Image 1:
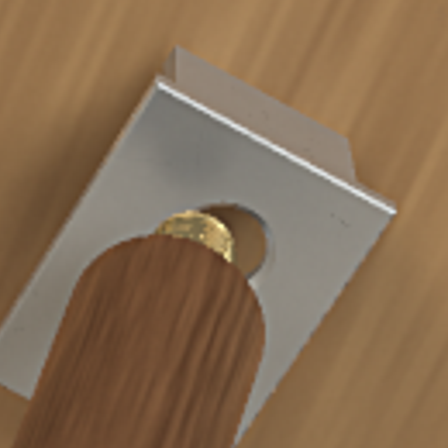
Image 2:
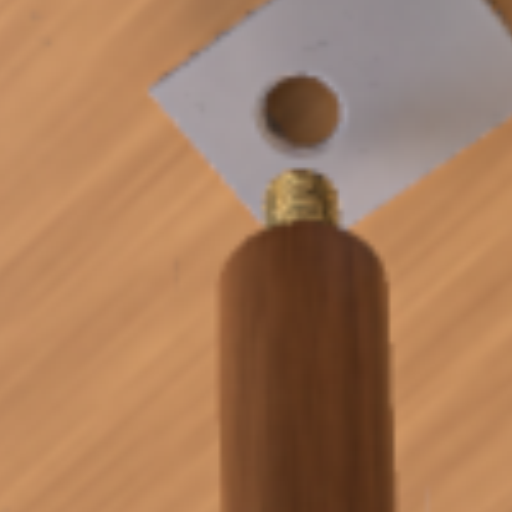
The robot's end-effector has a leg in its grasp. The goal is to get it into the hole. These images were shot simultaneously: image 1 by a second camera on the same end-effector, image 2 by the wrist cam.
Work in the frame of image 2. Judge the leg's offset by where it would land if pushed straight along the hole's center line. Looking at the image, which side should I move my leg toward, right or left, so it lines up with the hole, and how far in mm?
Left, 2.3 mm
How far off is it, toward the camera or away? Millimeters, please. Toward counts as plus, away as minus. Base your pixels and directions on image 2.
-6.8 mm
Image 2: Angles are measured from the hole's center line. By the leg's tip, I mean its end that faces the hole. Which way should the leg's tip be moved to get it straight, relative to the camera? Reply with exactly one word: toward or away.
away
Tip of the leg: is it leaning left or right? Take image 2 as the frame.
Left.
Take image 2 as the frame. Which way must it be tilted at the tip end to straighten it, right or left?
right
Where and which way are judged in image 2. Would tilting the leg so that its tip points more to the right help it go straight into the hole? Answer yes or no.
yes
